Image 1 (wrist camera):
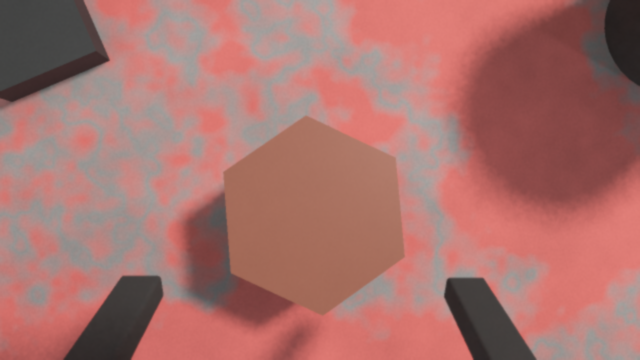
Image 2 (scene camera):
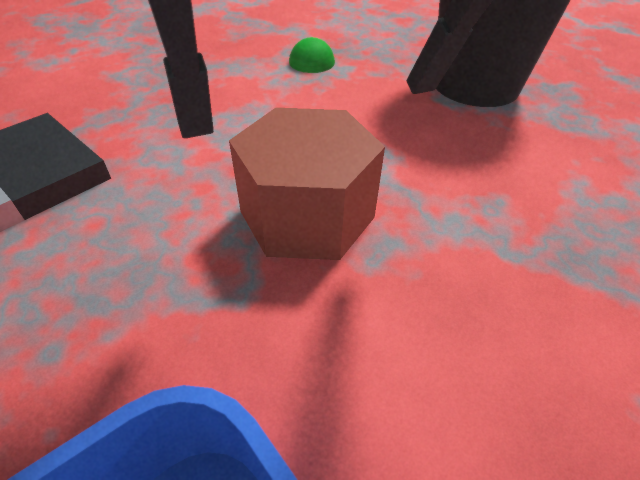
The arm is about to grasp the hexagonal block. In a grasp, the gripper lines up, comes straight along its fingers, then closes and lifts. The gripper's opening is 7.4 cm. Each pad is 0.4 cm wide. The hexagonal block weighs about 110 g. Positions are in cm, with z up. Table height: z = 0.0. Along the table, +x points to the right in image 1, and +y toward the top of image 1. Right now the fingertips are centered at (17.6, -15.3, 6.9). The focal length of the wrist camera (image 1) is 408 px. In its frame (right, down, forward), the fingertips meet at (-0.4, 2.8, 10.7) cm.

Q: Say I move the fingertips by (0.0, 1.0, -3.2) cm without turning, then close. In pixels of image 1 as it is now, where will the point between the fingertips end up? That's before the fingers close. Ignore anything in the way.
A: (306, 236)

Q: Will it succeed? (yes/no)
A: yes

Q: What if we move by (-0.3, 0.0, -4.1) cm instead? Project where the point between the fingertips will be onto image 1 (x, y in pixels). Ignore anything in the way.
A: (298, 261)

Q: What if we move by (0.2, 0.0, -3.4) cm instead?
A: (311, 264)
